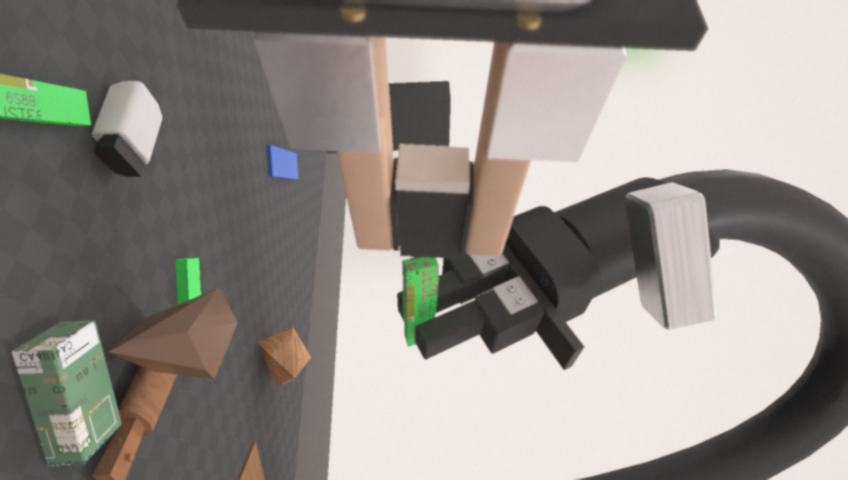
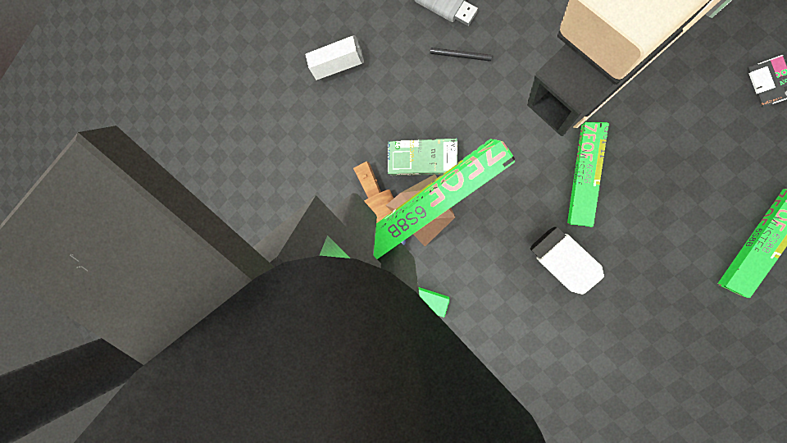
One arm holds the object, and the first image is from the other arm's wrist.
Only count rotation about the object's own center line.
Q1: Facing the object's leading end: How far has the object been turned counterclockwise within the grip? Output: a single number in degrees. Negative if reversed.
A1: -9

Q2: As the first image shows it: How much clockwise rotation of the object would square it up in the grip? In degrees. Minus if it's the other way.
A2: -9

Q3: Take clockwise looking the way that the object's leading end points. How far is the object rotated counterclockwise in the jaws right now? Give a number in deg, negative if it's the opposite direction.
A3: 9
